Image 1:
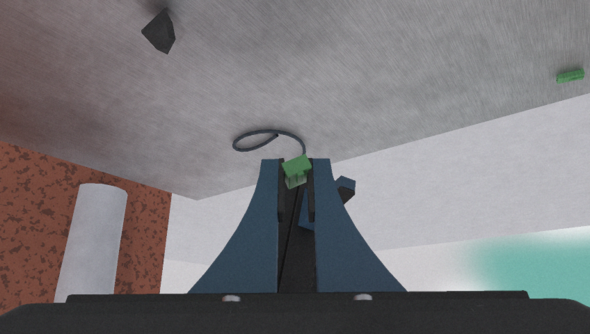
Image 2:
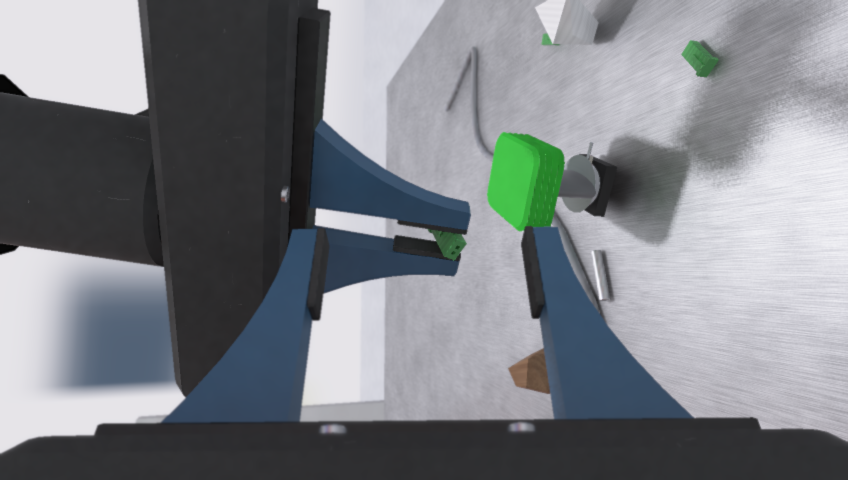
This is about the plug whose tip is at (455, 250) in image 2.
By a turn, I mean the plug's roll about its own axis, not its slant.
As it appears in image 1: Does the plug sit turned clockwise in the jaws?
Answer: No
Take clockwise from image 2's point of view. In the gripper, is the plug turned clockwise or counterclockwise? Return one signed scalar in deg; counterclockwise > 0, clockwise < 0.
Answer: -23.6
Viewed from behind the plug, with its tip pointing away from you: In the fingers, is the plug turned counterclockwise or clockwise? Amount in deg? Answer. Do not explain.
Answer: Counterclockwise, 23.6°
